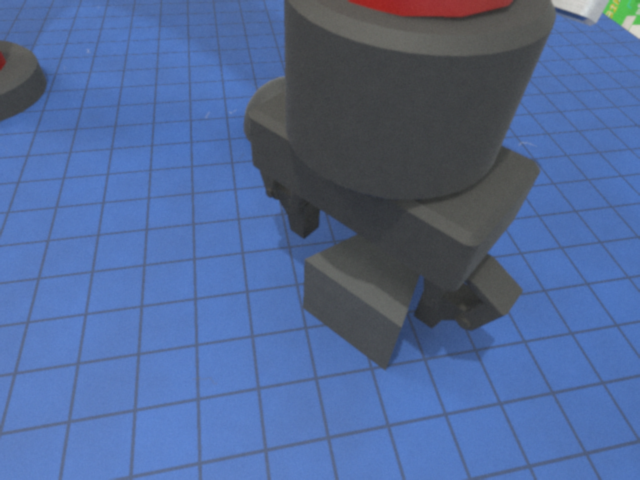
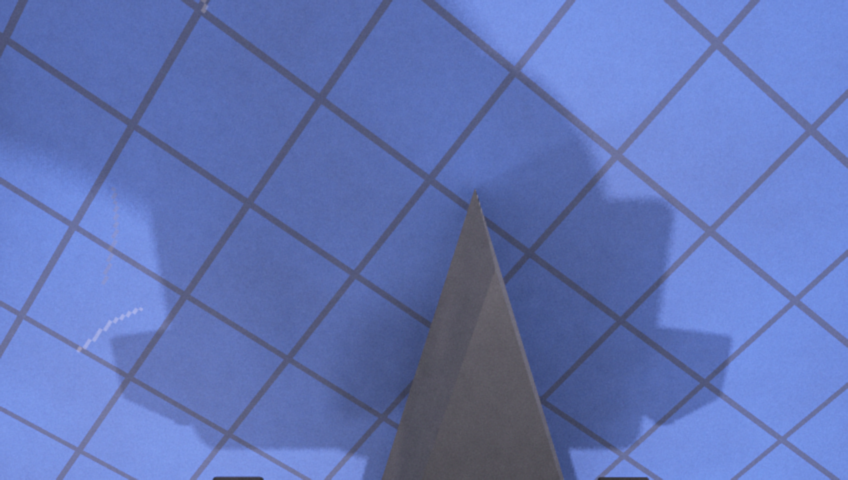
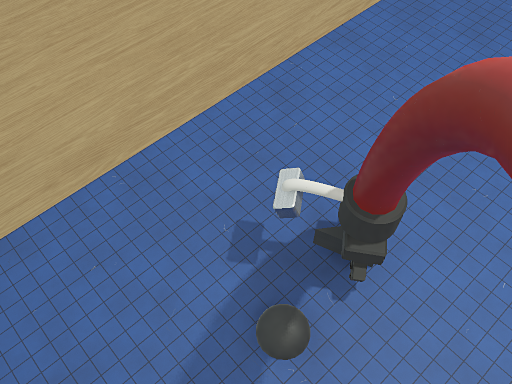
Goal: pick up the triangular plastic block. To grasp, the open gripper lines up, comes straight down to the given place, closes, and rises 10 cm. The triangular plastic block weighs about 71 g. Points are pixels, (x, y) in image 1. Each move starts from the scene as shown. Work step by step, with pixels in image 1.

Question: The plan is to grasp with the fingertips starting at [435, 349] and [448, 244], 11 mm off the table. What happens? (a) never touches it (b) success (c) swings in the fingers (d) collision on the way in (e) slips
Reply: Way in: a finger hits the triangular plastic block at [449, 189].
Answer: d

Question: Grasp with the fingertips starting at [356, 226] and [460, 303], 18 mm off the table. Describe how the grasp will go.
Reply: Way in: clear.
The fingers overlap it by 20 mm from their tips.
Width at the pads: 27 mm
Once gripped, the pads press on it about 15° from head-on.
Weight: about 71 g
Center of mass: [381, 278], 17 mm horizontally from the middle of where it's gripped
The pads can hold that.
Answer: It's held firmly, and lifts cleanly.
